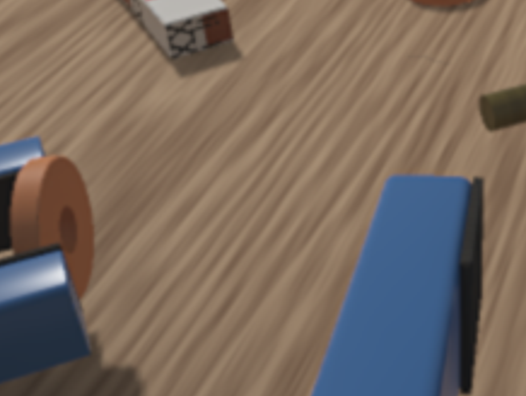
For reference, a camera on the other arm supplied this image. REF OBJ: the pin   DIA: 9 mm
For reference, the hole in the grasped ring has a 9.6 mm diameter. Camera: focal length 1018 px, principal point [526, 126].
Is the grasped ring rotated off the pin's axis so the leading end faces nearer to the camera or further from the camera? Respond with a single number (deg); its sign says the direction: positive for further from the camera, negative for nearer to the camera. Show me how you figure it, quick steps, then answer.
If it were straight, the grasped ring would be seen about 93° from end-on
It's seen about 110° from end-on
Its back end leans 110 - 93 = 17° further from the camera, so its leading end points nearer to the camera
So: -17

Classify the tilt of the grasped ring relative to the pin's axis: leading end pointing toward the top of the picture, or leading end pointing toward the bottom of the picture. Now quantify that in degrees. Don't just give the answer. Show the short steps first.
Leading end at [68, 229]
10 mm back along its center line: [16, 235]
If it were straight, that would be at [14, 244]
The difference has a component of 8.5 px toward the top of the picture
At about 5.06 px/mm, that's 8.5 / 5.06 = 1.7 mm
Its back end leans asin(1.7 / 10) = 10° that way, so its leading end points toward the bottom of the picture
So: 10° down

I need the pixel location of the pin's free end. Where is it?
[486, 113]

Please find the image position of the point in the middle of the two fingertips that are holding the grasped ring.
[63, 238]

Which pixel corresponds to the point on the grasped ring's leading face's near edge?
[39, 233]

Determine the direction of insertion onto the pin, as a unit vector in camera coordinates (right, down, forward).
[0.89, -0.25, 0.37]

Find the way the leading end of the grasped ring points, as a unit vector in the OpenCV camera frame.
[0.99, -0.10, 0.09]

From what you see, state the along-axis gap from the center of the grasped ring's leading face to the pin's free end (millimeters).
92.1

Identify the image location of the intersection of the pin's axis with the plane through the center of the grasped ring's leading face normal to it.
[67, 227]

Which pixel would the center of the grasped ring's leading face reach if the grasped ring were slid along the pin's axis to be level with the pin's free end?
[486, 115]
